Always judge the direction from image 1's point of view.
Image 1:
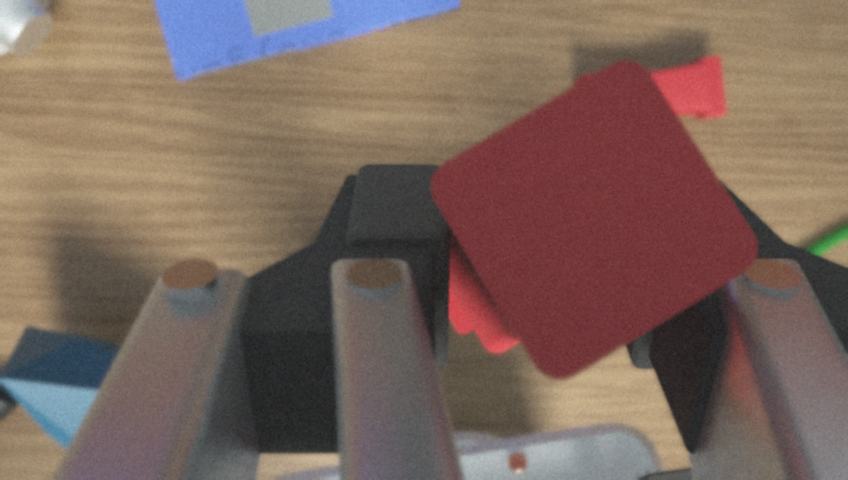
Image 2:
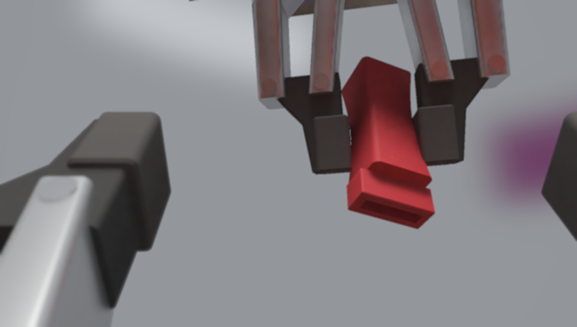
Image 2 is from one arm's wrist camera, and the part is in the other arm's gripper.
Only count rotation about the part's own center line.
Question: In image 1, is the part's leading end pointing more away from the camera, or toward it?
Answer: away
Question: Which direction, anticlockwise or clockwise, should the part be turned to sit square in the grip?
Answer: clockwise
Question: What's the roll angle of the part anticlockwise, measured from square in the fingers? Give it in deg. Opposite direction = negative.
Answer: 30.9
